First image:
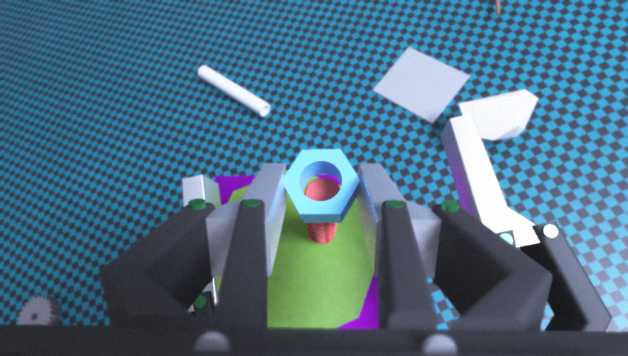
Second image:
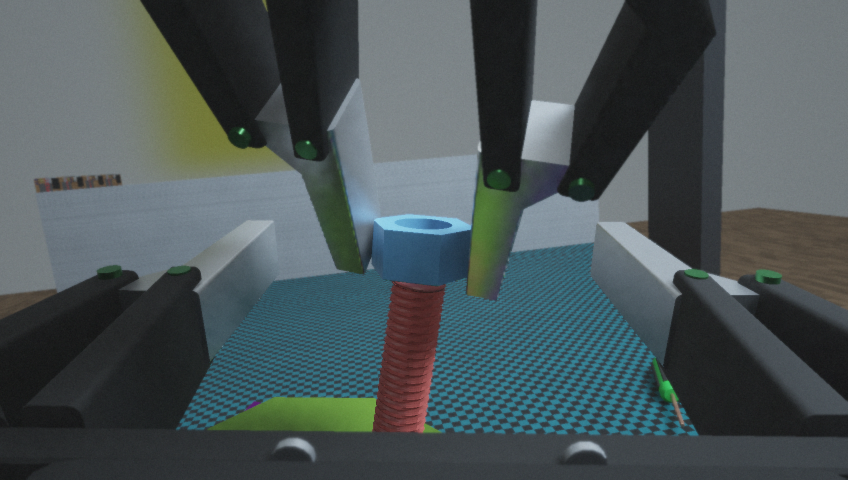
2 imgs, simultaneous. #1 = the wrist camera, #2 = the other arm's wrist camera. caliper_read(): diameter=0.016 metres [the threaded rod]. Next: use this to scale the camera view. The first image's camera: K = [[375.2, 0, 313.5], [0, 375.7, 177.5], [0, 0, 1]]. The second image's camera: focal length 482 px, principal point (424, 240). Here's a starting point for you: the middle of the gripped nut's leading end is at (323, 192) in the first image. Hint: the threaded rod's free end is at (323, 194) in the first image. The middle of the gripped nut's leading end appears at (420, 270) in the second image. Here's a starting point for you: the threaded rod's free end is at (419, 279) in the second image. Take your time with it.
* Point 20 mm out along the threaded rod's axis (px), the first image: (323, 176)
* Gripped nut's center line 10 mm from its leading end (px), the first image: (321, 183)
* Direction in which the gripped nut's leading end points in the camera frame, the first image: [0.09, 0.35, 0.93]
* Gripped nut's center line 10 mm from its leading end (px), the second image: (422, 236)
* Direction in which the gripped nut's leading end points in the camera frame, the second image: [-0.05, 0.97, 0.22]
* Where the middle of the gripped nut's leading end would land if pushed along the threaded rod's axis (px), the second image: (419, 279)
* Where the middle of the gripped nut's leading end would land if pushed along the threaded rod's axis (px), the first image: (323, 194)
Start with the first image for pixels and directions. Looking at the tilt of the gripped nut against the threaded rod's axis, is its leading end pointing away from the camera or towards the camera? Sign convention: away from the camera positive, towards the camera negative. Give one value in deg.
1
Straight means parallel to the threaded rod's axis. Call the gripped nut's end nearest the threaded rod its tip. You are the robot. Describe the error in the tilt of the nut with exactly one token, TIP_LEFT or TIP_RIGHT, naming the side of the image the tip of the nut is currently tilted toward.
TIP_RIGHT
